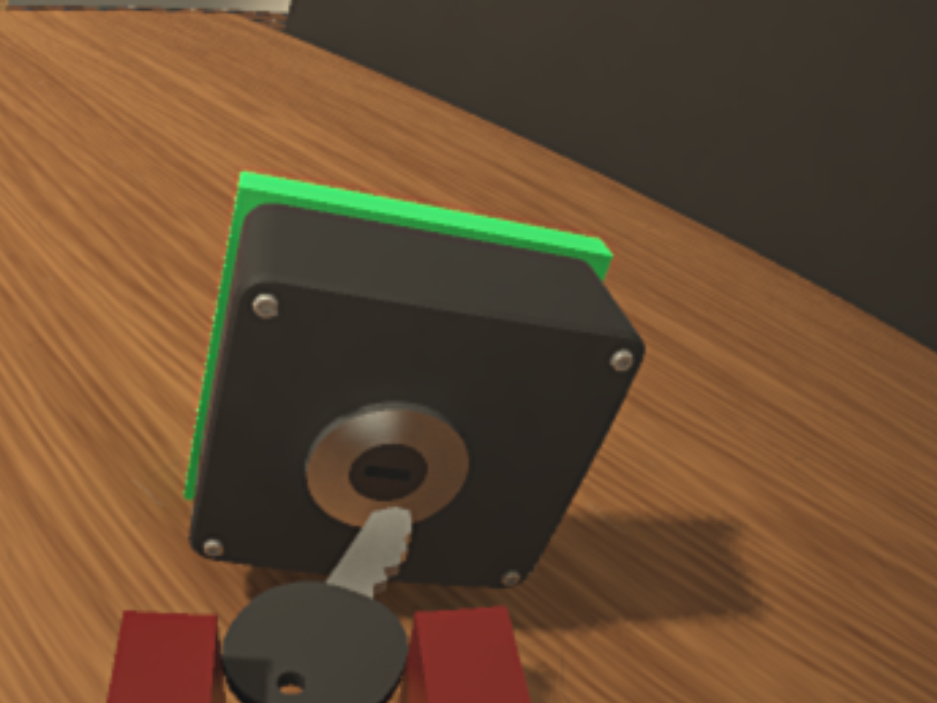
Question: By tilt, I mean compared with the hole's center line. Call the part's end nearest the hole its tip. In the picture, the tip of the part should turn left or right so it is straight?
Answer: left
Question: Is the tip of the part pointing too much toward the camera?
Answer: No
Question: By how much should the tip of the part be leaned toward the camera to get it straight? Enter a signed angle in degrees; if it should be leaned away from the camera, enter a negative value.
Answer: 10°
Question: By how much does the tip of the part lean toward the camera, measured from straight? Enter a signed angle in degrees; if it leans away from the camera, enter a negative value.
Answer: -10°
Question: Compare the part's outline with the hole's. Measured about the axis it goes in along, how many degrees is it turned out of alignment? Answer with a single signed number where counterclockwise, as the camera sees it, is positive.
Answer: +11 degrees
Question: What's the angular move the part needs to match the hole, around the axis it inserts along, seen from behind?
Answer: 11 degrees clockwise
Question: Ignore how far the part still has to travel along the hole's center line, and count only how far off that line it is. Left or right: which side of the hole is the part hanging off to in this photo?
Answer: right
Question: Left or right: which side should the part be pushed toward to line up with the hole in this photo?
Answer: left
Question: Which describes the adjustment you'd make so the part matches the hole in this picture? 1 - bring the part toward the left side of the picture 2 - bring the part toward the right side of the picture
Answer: 1
